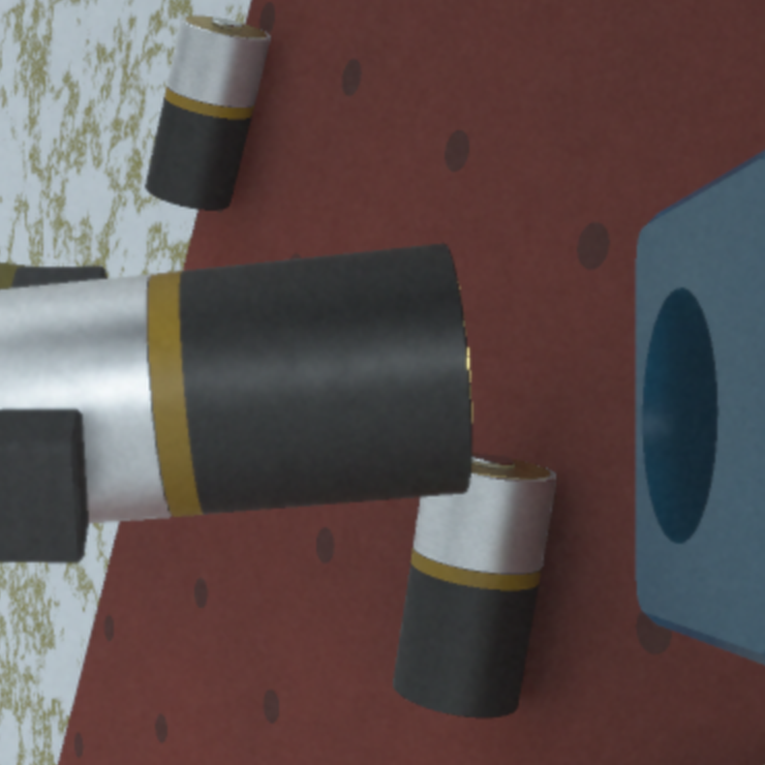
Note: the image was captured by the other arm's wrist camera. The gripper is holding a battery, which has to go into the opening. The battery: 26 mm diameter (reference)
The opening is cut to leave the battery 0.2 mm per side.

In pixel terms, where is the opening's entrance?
(676, 416)
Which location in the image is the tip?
(457, 368)
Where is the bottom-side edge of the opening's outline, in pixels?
(675, 543)
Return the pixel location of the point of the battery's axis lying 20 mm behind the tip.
(263, 386)
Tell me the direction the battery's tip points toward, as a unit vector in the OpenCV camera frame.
[0.98, -0.09, -0.15]
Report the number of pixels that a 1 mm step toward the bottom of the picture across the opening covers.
9.7
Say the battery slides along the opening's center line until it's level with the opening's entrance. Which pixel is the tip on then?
(682, 367)
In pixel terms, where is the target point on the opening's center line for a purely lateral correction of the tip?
(454, 416)
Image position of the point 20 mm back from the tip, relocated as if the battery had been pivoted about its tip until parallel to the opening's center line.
(263, 369)
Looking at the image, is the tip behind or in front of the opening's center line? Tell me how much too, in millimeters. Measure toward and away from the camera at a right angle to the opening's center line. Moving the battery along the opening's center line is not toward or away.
1.6 mm in front
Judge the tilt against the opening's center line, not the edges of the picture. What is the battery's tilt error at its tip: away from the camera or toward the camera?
The tip is off by 3° toward the camera.
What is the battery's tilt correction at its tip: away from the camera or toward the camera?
The tip needs 3° away from the camera.
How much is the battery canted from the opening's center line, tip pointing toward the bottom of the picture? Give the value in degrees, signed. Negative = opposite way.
-5
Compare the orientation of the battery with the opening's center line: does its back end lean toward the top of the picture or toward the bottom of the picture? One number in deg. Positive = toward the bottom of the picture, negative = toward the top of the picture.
+5
